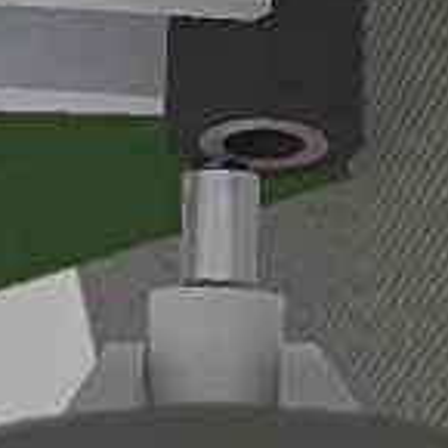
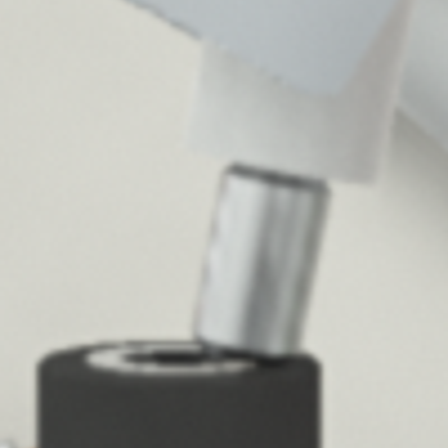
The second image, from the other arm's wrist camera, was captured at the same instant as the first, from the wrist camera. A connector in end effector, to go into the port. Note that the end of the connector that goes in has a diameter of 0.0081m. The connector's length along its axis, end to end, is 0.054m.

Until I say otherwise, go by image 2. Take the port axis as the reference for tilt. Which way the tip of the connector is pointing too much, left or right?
It points too much to the left.
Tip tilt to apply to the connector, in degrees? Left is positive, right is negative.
-10.8°
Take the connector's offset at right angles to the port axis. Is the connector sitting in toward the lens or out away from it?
in
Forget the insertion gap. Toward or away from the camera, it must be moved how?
Away from the camera
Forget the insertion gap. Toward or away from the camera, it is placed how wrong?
Too much toward the camera
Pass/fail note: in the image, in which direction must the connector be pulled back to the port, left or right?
Left
